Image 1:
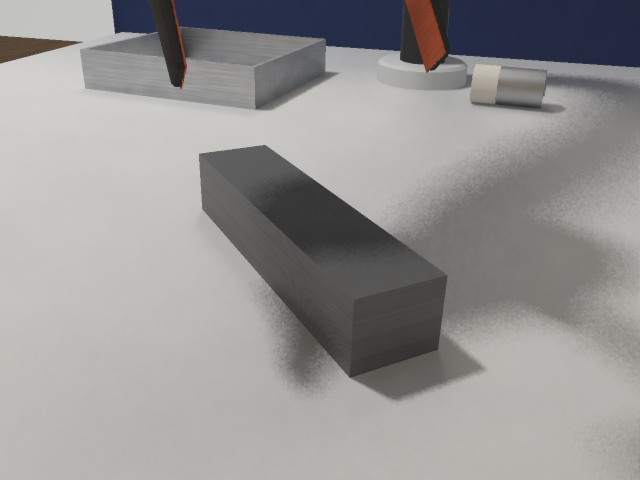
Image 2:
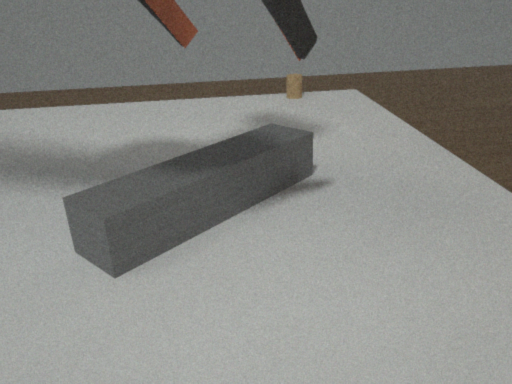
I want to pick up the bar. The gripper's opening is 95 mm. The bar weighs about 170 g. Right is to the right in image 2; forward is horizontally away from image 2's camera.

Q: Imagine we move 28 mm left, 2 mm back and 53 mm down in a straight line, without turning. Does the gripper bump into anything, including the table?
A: No
